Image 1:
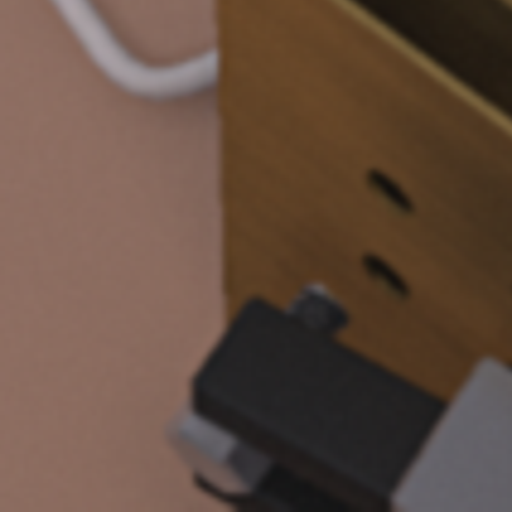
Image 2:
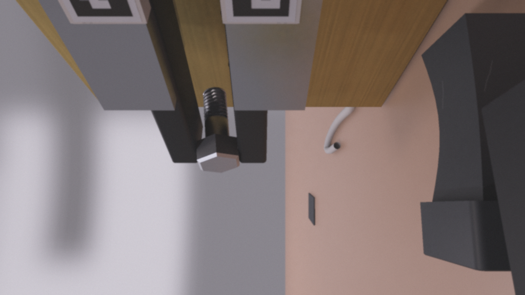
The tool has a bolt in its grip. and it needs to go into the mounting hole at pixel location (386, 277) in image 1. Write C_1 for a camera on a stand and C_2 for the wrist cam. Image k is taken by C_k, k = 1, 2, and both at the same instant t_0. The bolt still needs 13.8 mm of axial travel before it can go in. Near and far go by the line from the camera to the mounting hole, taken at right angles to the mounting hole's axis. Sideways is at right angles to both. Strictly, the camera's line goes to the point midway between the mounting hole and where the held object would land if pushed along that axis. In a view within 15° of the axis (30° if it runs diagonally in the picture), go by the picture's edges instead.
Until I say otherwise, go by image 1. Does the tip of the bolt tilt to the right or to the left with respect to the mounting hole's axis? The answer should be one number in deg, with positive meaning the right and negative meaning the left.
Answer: -6
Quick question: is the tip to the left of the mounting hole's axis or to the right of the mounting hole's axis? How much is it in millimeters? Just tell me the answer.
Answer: Left, 4.1 mm
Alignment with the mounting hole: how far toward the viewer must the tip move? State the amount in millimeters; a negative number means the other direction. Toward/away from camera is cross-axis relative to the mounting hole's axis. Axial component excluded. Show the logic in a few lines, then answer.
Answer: Image 1: tip at [328, 302], mounting hole at [386, 277]
Image 2: tip at [214, 93], mounting hole at [240, 65]
Let g be the gap along the axis, d the offset away from image 1's camera, and s the offset to the right in image 1
s ≈ -4.1 mm
In image 1 it looks 9.3 mm out along the axis: 0.93 g + 0.36 d = 9.3
In image 2 it looks -10.6 mm across the axis (right is positive): 0.97 d + 0.24 s = -10.6
Solving: g = 13.8 mm, d = -9.9 mm
=> -9.9
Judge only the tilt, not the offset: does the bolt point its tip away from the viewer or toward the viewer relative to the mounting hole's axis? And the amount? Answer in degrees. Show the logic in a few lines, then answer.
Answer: If it were straight, the bolt would be seen about 70° from end-on
It's seen about 75° from end-on
Its rear end leans 75 - 70 = 5° away from the viewer, so its tip points toward the viewer
=> Toward, 5°
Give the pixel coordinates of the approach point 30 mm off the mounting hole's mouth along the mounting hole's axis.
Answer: [267, 403]
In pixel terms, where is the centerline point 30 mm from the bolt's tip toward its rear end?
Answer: [216, 446]
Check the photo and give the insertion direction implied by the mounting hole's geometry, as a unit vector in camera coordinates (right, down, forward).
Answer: [0.63, -0.57, 0.53]
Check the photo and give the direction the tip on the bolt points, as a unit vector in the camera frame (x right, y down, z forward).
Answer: [0.57, -0.67, 0.47]
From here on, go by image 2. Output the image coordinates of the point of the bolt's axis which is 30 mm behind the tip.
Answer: [218, 156]
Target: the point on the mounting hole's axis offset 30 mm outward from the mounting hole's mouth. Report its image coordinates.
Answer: [238, 126]
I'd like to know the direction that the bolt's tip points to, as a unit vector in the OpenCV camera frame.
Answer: [-0.11, -0.89, 0.44]
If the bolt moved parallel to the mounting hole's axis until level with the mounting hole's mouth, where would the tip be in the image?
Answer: [216, 66]
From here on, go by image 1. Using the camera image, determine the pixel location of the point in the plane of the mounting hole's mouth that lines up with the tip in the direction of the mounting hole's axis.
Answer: [383, 244]
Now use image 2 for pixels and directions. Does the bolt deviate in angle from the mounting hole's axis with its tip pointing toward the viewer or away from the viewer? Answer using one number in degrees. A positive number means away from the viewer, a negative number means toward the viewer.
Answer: 5
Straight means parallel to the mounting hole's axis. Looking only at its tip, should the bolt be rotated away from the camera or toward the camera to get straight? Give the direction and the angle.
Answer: Toward the camera, 5°
